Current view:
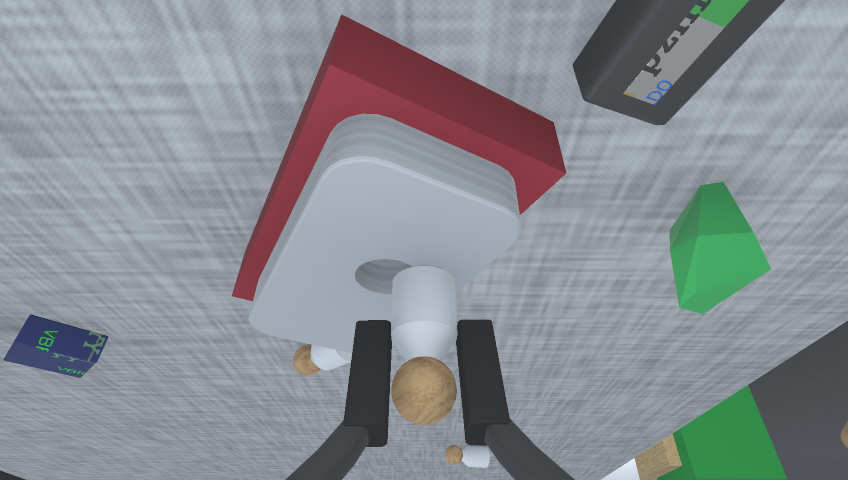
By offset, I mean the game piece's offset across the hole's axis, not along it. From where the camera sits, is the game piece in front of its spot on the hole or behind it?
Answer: behind
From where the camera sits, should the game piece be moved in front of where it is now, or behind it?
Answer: in front
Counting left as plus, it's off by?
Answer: -9.7 mm
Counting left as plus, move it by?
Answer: 9.7 mm
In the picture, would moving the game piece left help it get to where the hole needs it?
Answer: Yes
